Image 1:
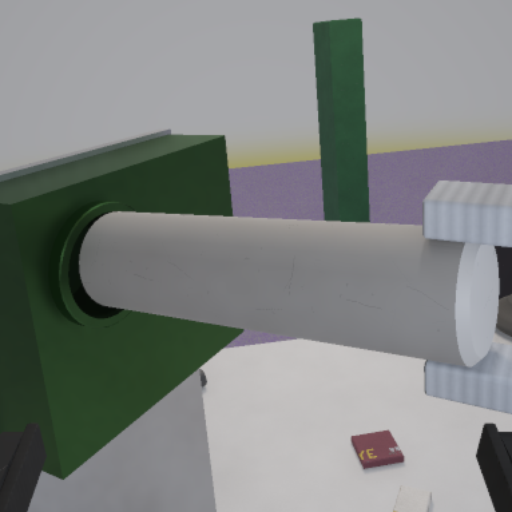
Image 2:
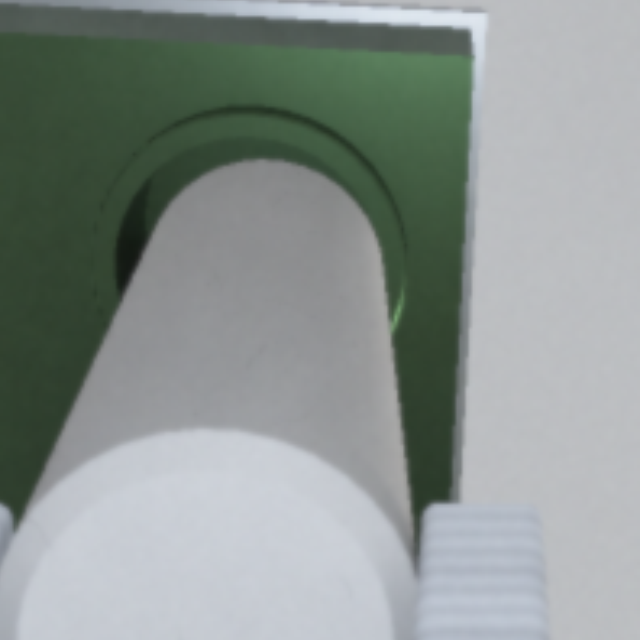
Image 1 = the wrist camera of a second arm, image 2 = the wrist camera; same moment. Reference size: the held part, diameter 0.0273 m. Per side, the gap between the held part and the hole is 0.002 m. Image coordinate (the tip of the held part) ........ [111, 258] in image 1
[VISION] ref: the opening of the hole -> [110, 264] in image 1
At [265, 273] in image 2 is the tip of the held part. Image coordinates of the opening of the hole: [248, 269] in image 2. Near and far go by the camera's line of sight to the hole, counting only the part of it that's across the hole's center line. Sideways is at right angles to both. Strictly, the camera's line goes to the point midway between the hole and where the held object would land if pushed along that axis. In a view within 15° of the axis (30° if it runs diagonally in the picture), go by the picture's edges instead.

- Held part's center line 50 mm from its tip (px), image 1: [254, 273]
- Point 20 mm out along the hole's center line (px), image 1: [163, 273]
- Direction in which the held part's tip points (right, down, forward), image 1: [-0.83, -0.01, 0.55]
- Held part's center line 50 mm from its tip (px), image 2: [246, 396]
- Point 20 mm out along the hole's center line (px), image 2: [229, 315]
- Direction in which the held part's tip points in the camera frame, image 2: [-0.08, -0.24, 0.97]
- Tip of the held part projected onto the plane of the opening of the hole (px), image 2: [266, 271]
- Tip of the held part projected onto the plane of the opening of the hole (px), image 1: [109, 257]
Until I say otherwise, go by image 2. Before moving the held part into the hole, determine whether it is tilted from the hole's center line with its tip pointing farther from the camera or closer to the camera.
Farther
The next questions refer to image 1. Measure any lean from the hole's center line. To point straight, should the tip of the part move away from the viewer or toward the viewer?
toward
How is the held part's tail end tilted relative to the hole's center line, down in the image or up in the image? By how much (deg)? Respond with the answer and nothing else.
Up, 2 degrees
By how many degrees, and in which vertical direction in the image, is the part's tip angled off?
2° down
